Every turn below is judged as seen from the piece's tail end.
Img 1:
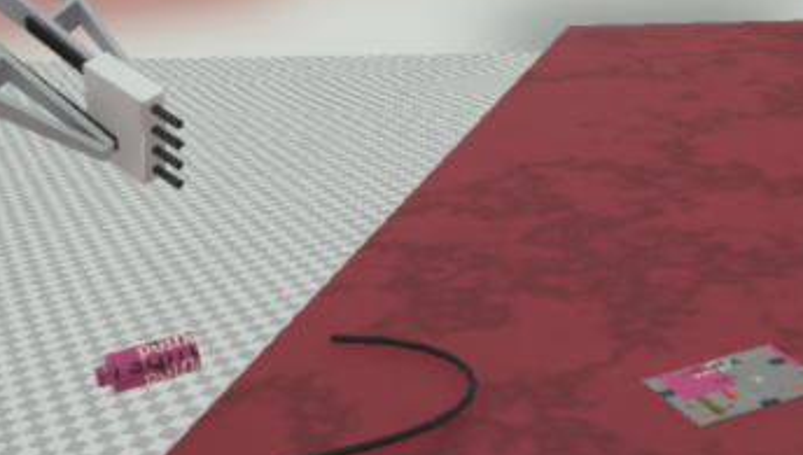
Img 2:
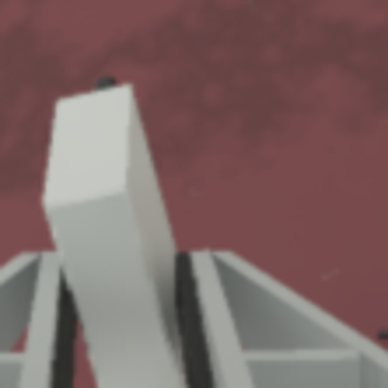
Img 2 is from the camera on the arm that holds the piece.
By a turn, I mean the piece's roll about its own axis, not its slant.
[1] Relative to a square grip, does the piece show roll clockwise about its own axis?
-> no
